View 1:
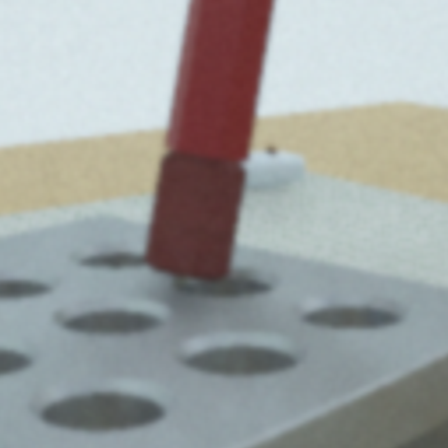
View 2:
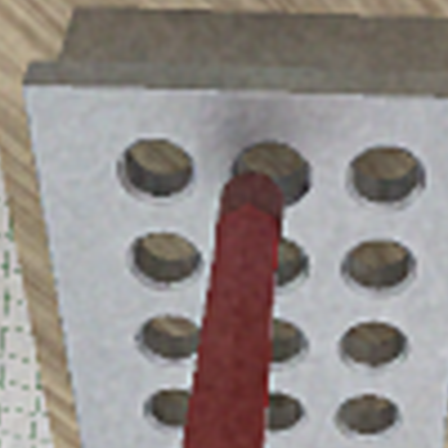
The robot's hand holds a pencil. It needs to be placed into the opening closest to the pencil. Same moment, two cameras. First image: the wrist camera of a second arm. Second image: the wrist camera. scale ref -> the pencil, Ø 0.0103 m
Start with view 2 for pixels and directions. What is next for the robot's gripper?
Tilt the pencil's back end 14° away from the camera, pivoting on its leading end. Move the pencil 2.7 mm right and 4.0 mm toward the camera. Then guide it straight in.
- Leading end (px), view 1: x=185, y=274
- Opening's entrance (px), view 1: x=226, y=281
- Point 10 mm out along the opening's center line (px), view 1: x=226, y=198
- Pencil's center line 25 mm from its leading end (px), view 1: x=221, y=63
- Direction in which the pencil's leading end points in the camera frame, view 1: [-0.17, 0.99, 0.00]
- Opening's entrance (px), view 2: x=271, y=176
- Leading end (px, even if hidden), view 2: x=252, y=199
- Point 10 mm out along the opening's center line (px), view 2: x=268, y=214
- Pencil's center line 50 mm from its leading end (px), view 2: x=235, y=350
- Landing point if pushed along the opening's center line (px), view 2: x=252, y=195
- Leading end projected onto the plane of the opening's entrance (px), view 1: x=185, y=283

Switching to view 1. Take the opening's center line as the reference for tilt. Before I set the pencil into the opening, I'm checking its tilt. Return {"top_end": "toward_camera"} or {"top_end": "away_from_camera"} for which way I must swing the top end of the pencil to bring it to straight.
{"top_end": "toward_camera"}

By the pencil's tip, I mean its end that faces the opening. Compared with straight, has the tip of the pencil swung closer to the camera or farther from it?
closer

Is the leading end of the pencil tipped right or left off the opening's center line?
Left

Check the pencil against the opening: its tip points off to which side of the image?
Left

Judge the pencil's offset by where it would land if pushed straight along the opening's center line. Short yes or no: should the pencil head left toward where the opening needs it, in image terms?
No

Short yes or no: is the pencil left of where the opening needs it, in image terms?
Yes
